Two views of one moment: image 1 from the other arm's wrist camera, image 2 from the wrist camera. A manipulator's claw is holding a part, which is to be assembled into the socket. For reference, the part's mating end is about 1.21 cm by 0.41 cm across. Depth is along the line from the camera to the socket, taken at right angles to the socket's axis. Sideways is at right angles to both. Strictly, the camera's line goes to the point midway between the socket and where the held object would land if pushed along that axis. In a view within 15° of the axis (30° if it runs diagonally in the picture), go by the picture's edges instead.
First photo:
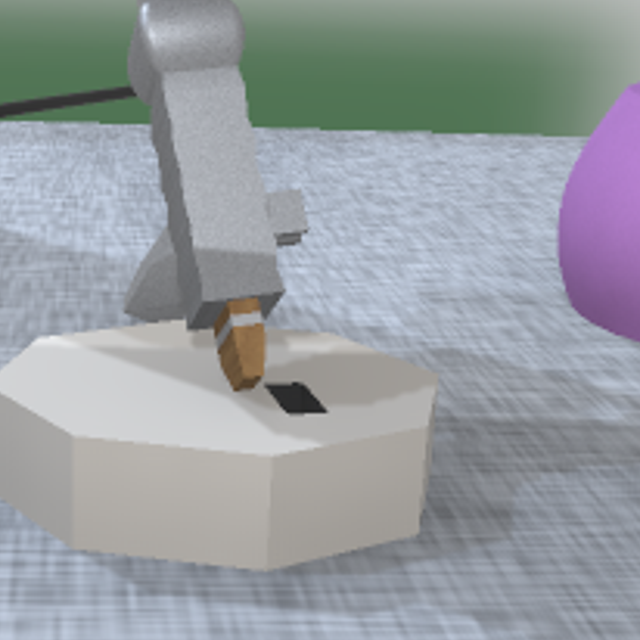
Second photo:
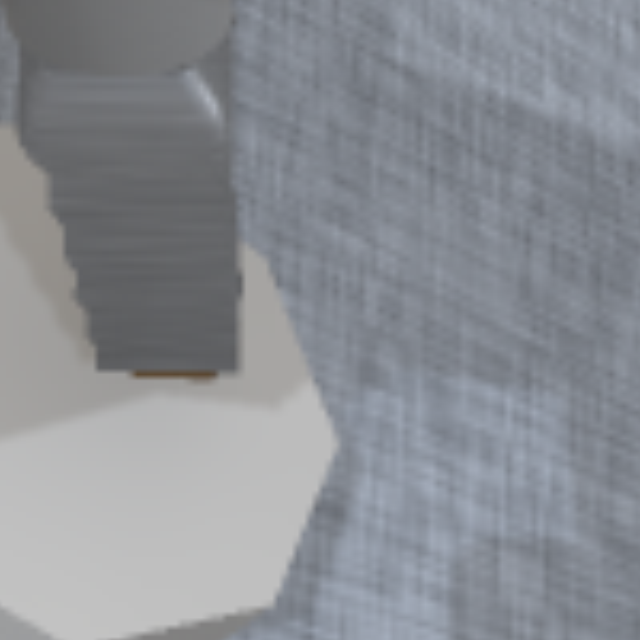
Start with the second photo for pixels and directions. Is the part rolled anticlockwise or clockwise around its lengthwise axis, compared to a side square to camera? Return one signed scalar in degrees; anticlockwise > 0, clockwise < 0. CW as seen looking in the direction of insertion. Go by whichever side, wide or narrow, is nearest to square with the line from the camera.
-10
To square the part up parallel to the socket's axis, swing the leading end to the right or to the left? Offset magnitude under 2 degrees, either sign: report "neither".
left
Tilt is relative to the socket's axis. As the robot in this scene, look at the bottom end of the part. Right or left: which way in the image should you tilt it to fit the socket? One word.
left
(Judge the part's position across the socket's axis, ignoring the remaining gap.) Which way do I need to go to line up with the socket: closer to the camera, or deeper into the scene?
Deeper into the scene.
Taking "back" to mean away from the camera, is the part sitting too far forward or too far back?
too far forward
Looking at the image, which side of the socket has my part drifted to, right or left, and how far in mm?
Right, 3.9 mm
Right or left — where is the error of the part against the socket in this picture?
Right
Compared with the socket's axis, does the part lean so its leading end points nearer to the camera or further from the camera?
further
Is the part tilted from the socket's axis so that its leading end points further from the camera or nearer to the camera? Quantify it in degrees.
23 degrees further
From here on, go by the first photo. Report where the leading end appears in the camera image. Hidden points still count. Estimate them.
(248, 383)
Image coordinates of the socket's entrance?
(295, 398)
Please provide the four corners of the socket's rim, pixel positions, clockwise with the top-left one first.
(262, 383), (303, 382), (329, 413), (286, 414)
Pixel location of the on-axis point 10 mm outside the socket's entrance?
(299, 326)
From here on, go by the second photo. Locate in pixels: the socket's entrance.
(164, 326)
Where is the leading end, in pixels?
(177, 367)
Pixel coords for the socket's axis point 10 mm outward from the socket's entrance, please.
(205, 276)
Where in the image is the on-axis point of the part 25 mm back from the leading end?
(156, 240)
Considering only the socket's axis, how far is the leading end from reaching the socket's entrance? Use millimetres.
2.3 mm
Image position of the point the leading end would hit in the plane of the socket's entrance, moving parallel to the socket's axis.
(168, 378)
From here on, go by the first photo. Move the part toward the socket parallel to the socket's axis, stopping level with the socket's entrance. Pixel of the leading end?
(247, 400)
